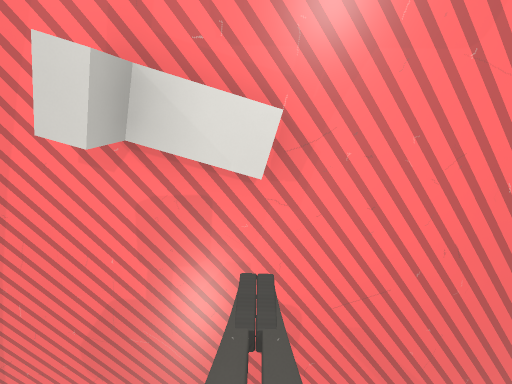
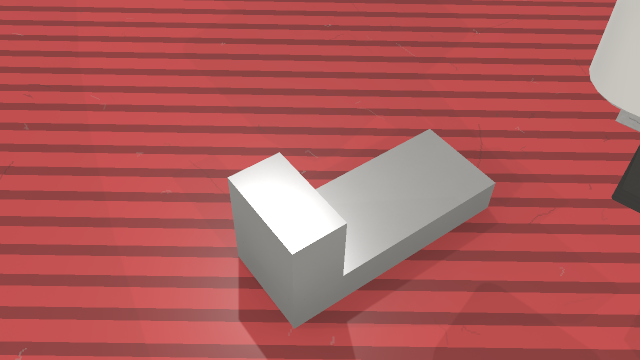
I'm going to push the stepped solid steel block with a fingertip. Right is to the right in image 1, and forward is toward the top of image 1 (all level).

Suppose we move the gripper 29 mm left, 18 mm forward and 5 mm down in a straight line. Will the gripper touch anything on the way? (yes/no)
no
